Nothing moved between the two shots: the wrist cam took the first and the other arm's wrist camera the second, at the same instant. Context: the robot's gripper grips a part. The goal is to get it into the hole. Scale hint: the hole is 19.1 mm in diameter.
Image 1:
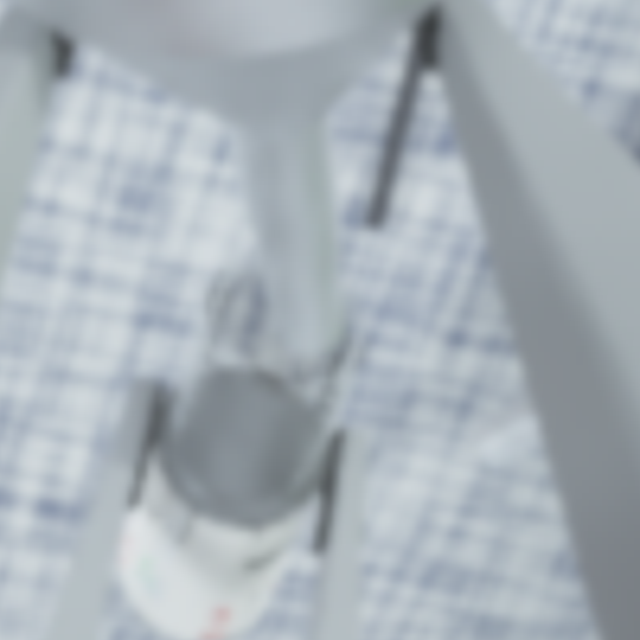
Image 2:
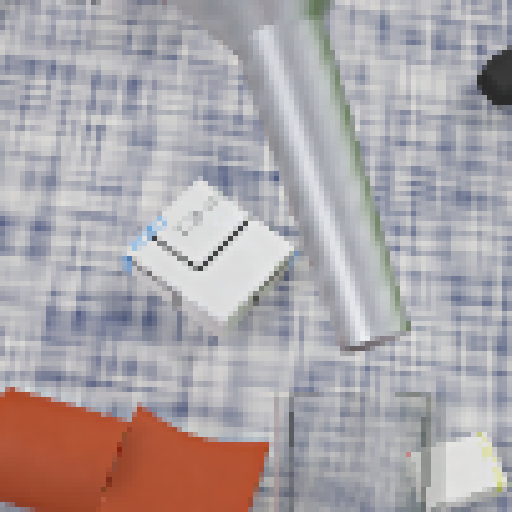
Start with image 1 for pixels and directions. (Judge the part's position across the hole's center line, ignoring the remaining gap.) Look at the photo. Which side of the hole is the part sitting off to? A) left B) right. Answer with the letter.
B
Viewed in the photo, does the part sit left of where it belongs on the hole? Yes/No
No
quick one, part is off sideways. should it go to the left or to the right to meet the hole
to the left
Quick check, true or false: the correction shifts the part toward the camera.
False
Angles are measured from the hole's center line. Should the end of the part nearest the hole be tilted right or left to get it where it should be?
left
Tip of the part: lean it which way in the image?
Left
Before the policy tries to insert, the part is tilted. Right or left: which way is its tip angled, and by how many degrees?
Right, 18 degrees
